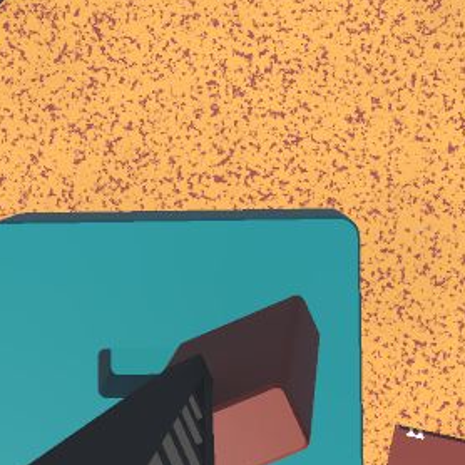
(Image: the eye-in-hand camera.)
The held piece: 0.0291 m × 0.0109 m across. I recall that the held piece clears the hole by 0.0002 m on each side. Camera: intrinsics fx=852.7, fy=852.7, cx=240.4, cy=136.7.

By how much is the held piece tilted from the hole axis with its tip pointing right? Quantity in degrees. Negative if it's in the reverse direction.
7
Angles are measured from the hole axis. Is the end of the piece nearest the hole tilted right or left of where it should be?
right
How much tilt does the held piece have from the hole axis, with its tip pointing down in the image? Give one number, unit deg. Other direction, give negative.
-3
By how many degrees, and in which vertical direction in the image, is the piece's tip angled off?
3° up
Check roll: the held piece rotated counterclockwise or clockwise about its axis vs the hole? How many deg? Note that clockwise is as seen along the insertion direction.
24 degrees counterclockwise
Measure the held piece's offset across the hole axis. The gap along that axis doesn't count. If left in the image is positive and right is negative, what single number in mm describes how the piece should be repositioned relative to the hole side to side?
+19 mm
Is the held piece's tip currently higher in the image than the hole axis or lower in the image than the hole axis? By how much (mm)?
10 mm higher
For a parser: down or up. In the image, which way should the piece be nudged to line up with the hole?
down
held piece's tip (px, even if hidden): (248, 342)
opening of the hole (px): (163, 372)
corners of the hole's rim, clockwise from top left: (97, 348), (228, 346), (229, 396), (98, 398)
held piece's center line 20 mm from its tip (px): (236, 374)
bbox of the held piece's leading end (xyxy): [179, 295, 318, 387]
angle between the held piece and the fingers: 8 degrees
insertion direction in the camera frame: [0.00, 0.00, 1.00]
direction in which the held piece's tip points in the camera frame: [0.12, -0.06, 0.99]
